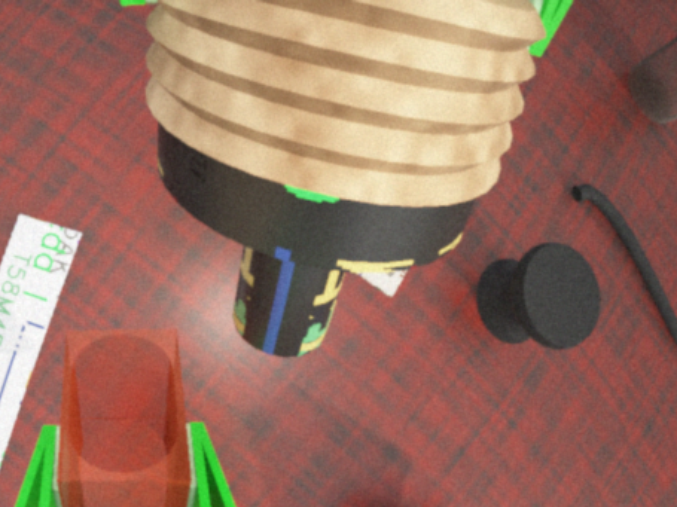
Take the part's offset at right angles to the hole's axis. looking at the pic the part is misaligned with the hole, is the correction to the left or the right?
to the left

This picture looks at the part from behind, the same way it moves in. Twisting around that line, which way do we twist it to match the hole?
Counterclockwise.

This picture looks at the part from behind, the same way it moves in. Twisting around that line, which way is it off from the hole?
Clockwise.

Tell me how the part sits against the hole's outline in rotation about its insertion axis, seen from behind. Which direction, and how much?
Clockwise, 24 degrees

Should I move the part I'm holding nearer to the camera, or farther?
I should move it nearer.

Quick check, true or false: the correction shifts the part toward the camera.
True
